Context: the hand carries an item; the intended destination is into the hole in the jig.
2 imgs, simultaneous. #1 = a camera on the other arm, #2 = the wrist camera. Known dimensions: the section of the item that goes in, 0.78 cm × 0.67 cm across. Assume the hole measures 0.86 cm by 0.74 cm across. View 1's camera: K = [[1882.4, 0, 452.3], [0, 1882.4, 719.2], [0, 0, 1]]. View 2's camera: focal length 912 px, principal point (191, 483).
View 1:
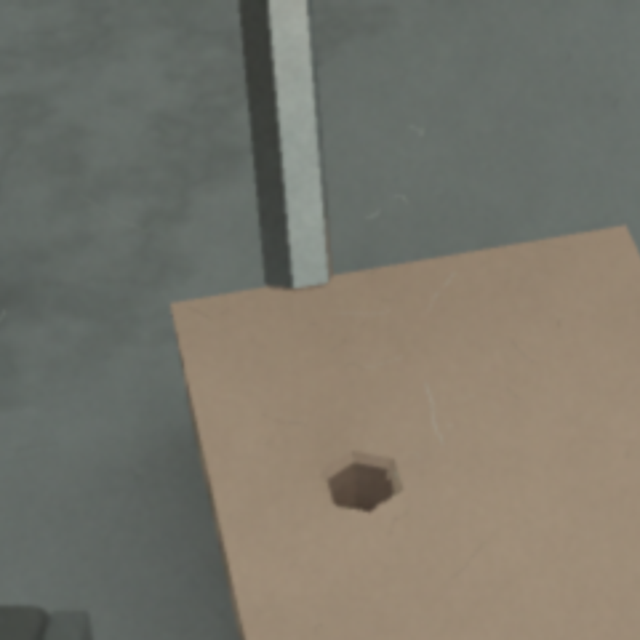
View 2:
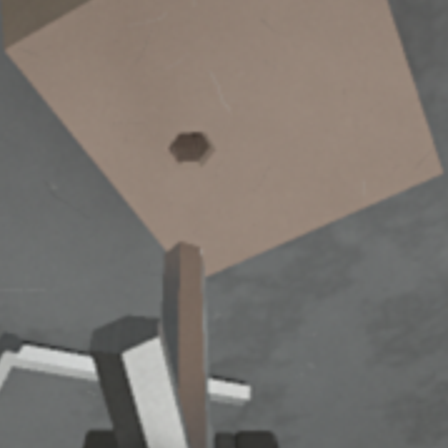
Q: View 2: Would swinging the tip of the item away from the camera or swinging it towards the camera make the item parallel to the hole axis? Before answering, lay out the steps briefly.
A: If it were straight, the item would be seen about 49° from end-on
It's seen about 24° from end-on
Its tail end leans 49 - 24 = 25° towards the camera, so its tip points away from the camera
Answer: towards
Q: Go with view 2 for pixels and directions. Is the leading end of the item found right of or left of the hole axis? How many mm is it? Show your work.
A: Tip at (184, 259), hole at (189, 150)
Gap along the axis ≈ 28.0 mm
Pushed straight in, it lands at (164, 151)
Its miss has a component of 24.7 px left
Scale that way ≈ 5.06 px/mm
Offset = 24.7 / 5.06 = 4.9 mm
Answer: left, 4.9 mm
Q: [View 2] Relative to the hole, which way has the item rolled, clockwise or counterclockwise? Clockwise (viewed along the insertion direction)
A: clockwise
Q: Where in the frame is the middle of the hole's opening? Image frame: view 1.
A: (360, 481)
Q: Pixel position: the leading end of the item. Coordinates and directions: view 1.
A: (299, 283)
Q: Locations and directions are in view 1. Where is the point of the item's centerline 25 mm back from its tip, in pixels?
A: (278, 34)
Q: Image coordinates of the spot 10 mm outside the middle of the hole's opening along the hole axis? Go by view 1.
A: (355, 418)
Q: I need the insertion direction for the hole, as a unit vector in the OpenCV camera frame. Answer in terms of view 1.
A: [0.02, 0.61, 0.79]
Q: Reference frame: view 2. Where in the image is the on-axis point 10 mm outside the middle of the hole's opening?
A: (197, 187)
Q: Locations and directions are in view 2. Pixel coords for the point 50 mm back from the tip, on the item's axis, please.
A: (184, 406)
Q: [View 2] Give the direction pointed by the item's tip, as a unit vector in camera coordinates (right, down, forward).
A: [-0.01, -0.61, 0.79]
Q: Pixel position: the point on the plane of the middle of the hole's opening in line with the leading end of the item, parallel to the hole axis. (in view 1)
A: (320, 472)
